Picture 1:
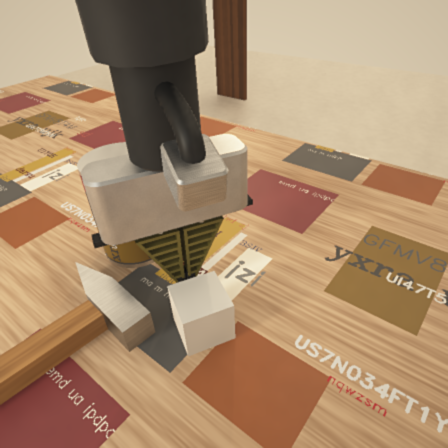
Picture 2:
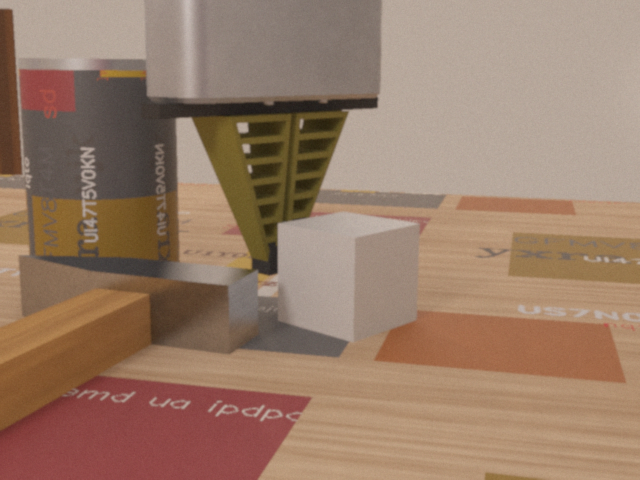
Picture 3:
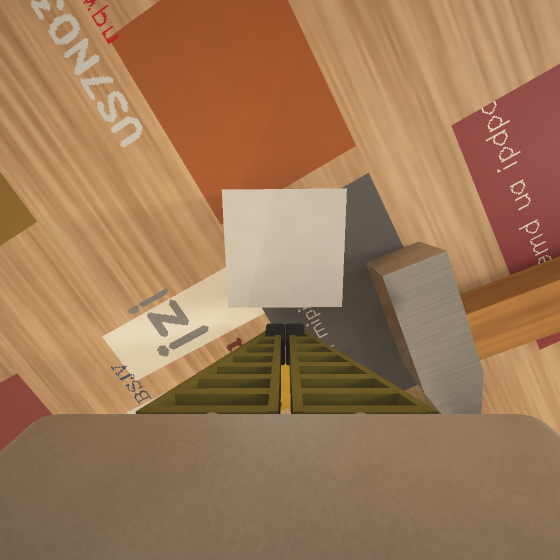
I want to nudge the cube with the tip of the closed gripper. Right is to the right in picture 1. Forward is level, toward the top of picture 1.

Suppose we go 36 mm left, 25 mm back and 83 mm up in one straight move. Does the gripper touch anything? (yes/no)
no
